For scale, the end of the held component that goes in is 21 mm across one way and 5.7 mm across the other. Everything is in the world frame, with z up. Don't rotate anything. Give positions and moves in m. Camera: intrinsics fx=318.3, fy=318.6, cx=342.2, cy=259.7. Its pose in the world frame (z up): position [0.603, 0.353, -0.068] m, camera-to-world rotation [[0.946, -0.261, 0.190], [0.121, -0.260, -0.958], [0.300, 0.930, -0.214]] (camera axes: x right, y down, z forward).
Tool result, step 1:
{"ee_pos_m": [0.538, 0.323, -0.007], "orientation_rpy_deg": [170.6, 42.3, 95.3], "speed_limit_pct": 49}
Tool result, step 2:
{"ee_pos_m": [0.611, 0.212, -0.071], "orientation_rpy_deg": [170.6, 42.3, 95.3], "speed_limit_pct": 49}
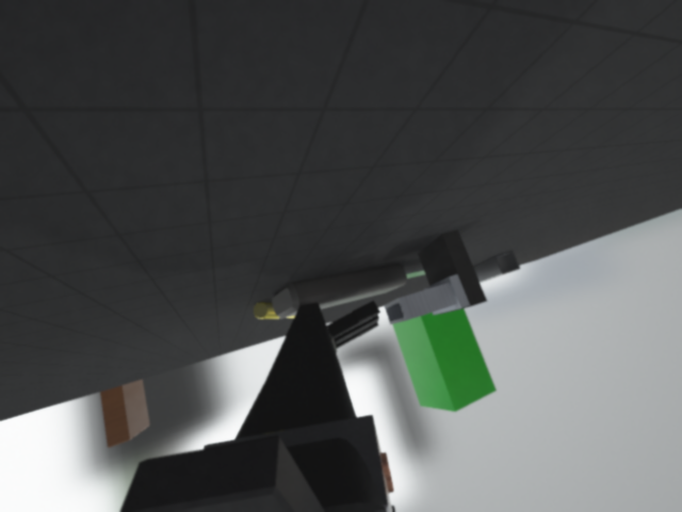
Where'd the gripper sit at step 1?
[0.538, 0.323, -0.007]
